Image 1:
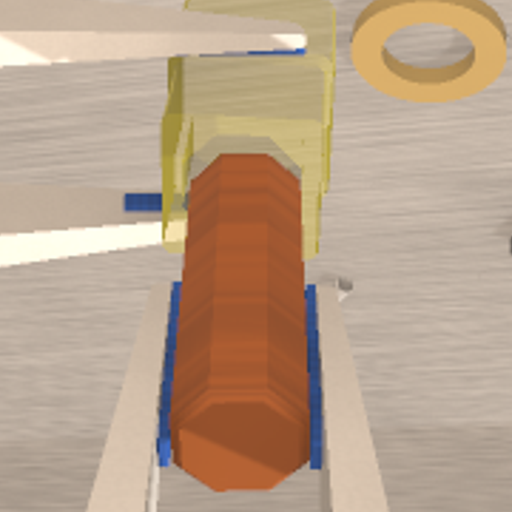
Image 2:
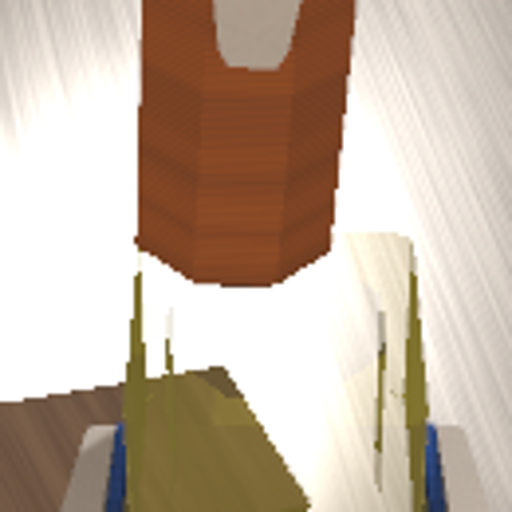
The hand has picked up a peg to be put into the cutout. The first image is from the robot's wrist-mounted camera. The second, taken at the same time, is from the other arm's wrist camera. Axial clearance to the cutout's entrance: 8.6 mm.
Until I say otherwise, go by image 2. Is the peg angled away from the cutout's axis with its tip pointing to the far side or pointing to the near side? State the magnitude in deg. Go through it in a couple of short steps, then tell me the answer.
If it were straight, the peg would be seen about 51° from end-on
It's seen about 54° from end-on
Its tail end leans 54 - 51 = 3° to the far side, so its tip points to the near side
Answer: 3° to the near side

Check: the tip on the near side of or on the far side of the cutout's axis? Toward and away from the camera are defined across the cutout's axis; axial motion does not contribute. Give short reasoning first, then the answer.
Image 2: tip at (231, 236), cutout at (275, 323)
Image 1: tip at (246, 195), cutout at (241, 188)
Let g be the gap along the axis, d the offset away from image 2's camera, and s the offset to the right in image 2
s ≈ -3.7 mm
In image 2 it looks 7.2 mm out along the axis: 0.75 g + 0.66 d + 0.01 s = 7.2
In image 1 it looks 0.8 mm across the axis (right is positive): 0.99 d + 0.11 s = 0.8
Solving: g = 8.6 mm, d = 1.2 mm
Answer: Far side

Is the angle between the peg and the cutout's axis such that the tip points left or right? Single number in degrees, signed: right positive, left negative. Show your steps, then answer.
Tip at (231, 236)
10 mm back along its center line: (238, 136)
If it were straight, that would be at (229, 140)
The difference has a component of 8.4 px right
At about 12.37 px/mm, that's 8.4 / 12.37 = 0.7 mm
Its tail end leans asin(0.7 / 10) = 4° that way, so its tip points left
Answer: -4

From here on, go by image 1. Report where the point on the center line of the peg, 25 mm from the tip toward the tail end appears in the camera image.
(243, 299)

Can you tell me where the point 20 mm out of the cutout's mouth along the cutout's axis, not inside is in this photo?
(232, 257)

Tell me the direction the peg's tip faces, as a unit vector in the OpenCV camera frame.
[-0.01, -0.51, 0.86]

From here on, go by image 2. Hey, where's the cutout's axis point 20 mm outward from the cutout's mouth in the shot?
(275, 134)

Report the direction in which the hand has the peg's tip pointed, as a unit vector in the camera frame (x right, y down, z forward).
[-0.07, 0.82, 0.57]

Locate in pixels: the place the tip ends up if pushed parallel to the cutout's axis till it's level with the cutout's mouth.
(232, 313)

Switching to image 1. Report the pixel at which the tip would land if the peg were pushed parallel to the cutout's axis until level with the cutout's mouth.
(249, 167)

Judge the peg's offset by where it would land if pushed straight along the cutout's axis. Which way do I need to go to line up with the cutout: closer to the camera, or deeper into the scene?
Deeper into the scene.

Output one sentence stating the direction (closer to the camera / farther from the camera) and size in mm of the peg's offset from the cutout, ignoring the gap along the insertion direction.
The peg is 3.8 mm closer to the camera.

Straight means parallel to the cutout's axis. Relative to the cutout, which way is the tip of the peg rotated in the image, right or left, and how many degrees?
Left, 3 degrees

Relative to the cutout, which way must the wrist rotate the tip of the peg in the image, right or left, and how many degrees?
Right, 3 degrees
